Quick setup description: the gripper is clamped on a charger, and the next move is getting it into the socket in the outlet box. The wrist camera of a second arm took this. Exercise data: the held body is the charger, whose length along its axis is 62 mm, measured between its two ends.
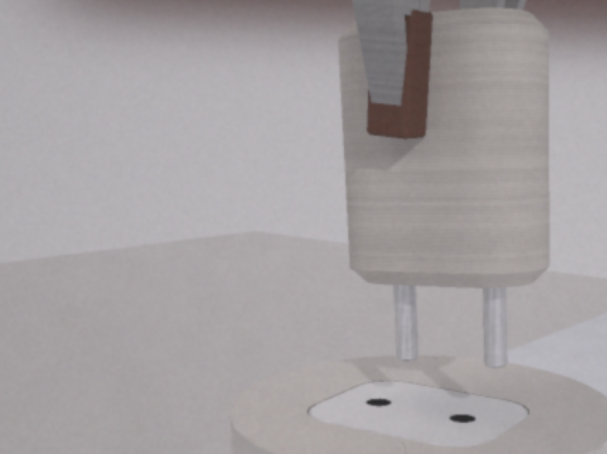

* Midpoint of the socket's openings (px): (419,410)
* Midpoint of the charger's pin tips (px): (450,362)
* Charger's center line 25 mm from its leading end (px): (447,231)
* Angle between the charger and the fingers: 8°
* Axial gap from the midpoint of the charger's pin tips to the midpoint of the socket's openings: 10.7 mm
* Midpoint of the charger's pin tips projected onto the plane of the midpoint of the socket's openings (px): (449,415)
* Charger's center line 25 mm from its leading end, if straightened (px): (454,232)

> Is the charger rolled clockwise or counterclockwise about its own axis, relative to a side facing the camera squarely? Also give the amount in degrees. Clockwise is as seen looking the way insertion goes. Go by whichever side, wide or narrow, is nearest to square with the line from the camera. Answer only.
27° clockwise

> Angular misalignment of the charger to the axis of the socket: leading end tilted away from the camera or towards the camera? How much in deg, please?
3° towards

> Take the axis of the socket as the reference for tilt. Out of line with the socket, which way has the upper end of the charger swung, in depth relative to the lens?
Away from the lens

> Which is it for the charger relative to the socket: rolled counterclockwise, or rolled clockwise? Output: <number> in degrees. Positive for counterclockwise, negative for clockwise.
1

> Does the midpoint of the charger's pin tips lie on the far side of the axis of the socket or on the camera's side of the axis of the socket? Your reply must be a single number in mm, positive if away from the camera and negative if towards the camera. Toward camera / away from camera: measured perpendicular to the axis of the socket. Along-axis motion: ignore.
-2.9

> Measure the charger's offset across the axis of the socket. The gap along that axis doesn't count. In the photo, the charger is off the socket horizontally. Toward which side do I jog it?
The left side

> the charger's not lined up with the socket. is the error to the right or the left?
to the right

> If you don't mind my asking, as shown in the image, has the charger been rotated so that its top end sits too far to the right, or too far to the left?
Its top end sits 3° too far to the left.

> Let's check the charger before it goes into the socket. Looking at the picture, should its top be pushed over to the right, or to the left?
Right
